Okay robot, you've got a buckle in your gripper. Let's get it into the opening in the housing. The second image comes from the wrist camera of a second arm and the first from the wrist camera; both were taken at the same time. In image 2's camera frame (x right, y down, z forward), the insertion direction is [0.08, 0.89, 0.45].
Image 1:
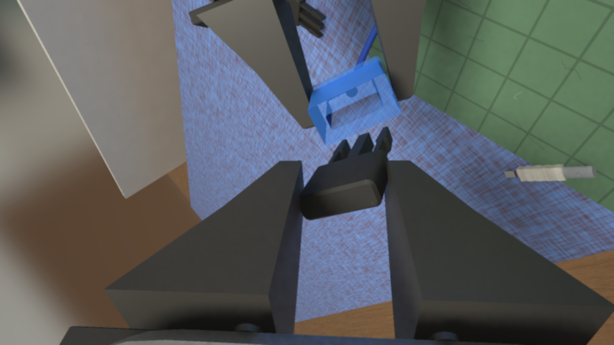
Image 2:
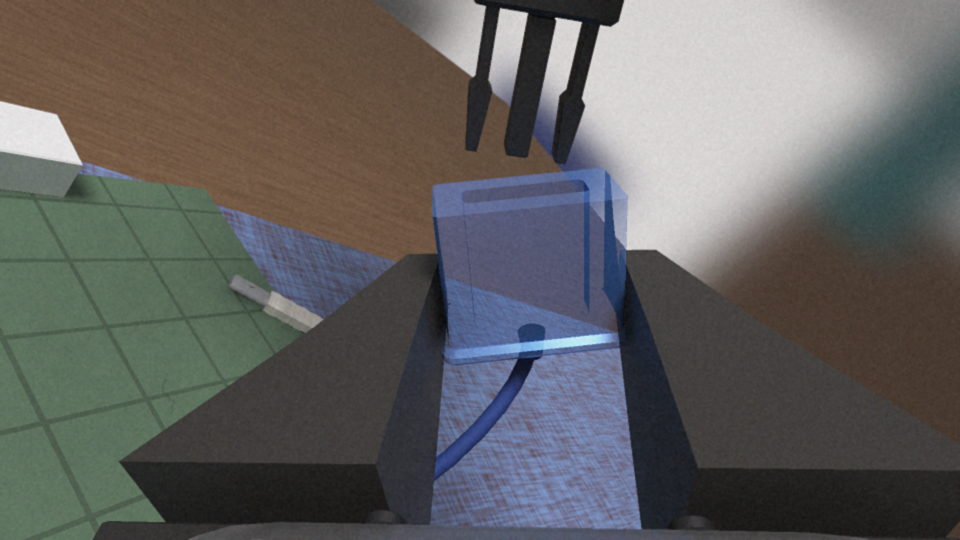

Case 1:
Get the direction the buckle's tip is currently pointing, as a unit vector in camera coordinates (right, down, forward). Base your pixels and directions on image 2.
[-0.16, 0.84, 0.51]
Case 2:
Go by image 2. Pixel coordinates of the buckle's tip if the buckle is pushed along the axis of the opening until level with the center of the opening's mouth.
(516, 172)
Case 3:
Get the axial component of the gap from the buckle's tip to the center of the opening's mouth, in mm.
4.2 mm
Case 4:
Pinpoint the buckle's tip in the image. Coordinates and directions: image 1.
(366, 140)
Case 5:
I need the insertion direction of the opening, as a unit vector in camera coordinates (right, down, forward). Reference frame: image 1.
[0.07, -0.46, 0.89]
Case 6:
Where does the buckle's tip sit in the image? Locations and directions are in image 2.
(515, 152)
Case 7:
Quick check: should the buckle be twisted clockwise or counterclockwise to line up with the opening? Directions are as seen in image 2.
counterclockwise
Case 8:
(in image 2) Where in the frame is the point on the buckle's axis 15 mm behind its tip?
(530, 75)
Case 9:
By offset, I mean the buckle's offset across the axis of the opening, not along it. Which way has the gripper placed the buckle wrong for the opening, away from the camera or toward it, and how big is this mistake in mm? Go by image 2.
Away from the camera, 11.7 mm.
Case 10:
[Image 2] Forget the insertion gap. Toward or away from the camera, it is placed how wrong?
Too far away from the camera
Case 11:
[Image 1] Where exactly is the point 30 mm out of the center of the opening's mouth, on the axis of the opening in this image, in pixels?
(358, 140)
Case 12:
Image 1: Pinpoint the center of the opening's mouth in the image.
(354, 111)
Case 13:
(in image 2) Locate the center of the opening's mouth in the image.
(524, 191)
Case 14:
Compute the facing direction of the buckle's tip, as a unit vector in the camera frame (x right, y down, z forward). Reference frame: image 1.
[0.32, -0.45, 0.83]
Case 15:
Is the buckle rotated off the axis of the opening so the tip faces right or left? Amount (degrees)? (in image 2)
Left, 14°
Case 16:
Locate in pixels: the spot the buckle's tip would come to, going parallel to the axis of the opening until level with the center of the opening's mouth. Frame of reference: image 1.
(366, 136)
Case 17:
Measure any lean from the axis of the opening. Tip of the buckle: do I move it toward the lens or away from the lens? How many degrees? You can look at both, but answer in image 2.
Toward the lens, 4°
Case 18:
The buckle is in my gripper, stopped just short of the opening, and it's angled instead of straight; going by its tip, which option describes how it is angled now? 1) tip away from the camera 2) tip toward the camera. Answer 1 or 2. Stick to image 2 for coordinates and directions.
1
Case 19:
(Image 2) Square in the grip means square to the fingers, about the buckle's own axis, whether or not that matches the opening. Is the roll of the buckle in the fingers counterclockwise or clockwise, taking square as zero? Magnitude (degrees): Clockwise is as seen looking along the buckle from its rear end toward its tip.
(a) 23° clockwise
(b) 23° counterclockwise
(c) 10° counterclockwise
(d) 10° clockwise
b
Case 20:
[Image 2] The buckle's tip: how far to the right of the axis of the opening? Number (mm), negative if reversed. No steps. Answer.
-1.4
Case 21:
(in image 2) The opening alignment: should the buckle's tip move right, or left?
Right
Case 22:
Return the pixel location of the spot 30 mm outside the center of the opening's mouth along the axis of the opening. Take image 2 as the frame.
(515, 15)
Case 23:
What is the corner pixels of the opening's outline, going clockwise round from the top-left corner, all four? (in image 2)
(461, 191), (582, 178), (590, 190), (462, 203)
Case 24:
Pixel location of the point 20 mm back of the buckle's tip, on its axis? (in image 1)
(356, 161)
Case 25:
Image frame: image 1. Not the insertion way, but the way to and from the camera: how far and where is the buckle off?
11.4 mm too far from the camera
